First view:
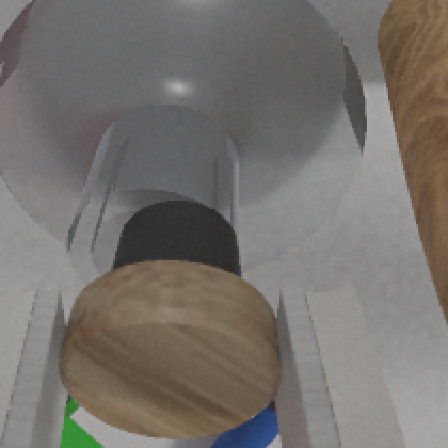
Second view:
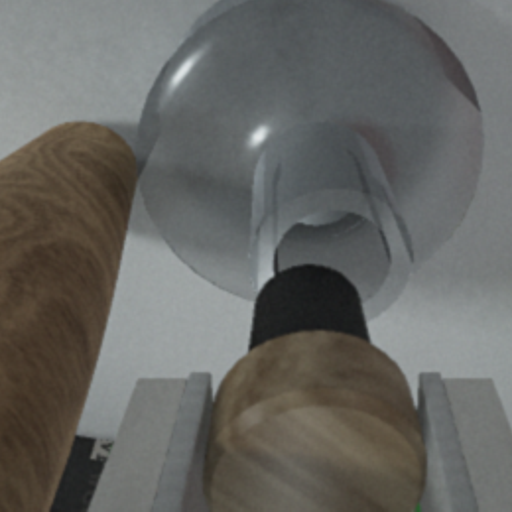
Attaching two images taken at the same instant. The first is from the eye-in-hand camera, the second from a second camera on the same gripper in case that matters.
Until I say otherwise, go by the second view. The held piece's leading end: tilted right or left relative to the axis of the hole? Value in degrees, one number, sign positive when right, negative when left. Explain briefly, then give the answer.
Leading end at [307, 310]
20 mm back along its center line: [315, 452]
If it were straight, that would be at [320, 450]
The difference has a component of 5.9 px left
At about 9.54 px/mm, that's 5.9 / 9.54 = 0.6 mm
Its back end leans asin(0.6 / 20) = 2° that way, so its leading end points right
Answer: 2
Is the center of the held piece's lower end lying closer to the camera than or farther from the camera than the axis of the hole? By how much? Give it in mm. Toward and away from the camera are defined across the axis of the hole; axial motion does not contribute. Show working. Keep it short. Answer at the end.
The second view: leading end at [307, 310], hole at [332, 263]
The first view: leading end at [178, 246], hole at [152, 256]
Let g be the gap along the axis, d the offset away from the second view's camera, and s the offset to the right in the second view
s ≈ -4.4 mm
In the second view it looks 5.4 mm out along the axis: 0.61 g + 0.79 d + 0.03 s = 5.4
In the first view it looks -1.9 mm out along the axis: 0.67 g - 0.72 d + 0.18 s = -1.9
Solving: g = 3.2 mm, d = 4.5 mm
Answer: 4.5 mm farther
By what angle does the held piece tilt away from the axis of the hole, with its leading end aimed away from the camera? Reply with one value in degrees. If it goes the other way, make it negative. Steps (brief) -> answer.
If it were straight, the held piece would be seen about 41° from end-on
It's seen about 42° from end-on
Its back end leans 42 - 41 = 1° farther from the camera, so its leading end points closer to the camera
Answer: -1
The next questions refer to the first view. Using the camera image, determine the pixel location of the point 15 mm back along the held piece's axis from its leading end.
[172, 329]
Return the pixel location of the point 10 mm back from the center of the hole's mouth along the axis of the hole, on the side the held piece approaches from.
[144, 307]
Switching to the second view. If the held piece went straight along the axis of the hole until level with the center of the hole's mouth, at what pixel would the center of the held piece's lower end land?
[306, 294]
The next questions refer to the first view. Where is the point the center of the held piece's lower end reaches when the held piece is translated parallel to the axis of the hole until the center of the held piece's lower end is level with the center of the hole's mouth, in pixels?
[180, 231]
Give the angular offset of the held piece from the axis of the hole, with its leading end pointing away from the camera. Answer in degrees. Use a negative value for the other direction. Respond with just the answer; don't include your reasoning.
1
